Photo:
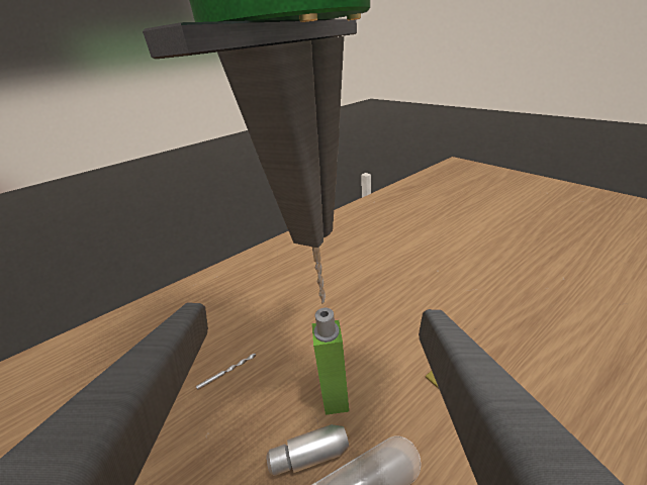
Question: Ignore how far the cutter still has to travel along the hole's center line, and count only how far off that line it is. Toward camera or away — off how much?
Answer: 2.0 mm toward the camera.
